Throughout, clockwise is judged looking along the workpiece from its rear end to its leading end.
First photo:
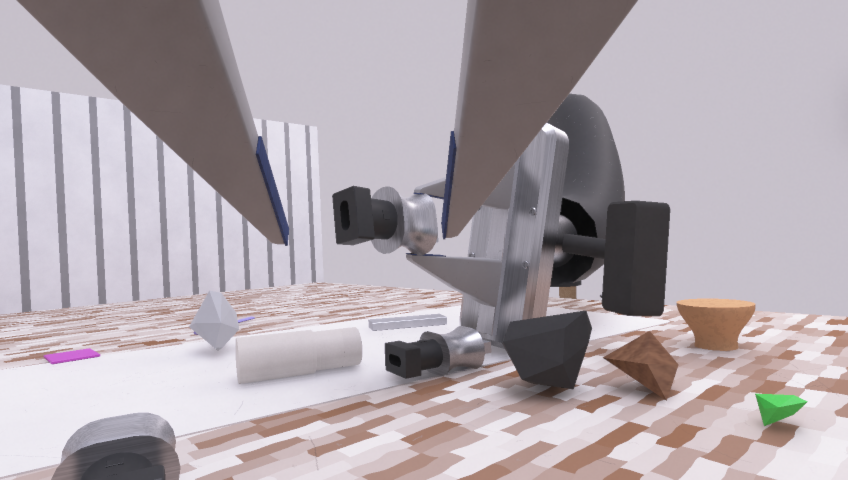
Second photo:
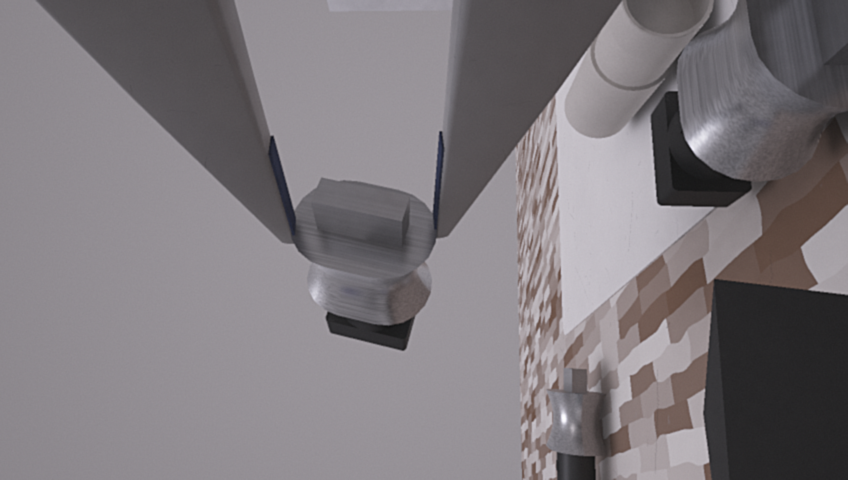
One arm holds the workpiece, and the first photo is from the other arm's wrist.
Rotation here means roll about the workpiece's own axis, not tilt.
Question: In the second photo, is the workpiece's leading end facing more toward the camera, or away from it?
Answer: away
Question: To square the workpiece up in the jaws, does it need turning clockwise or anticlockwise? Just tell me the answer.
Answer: anticlockwise
